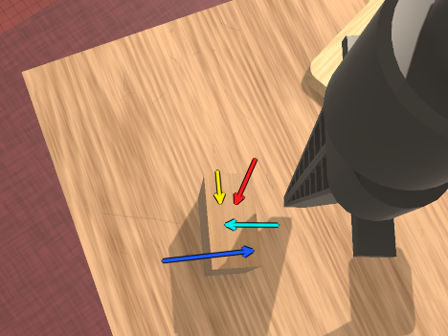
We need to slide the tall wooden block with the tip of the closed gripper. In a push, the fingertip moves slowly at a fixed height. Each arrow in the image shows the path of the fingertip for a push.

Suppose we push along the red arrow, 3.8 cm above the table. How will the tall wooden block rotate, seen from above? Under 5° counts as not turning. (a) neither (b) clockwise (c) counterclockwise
a
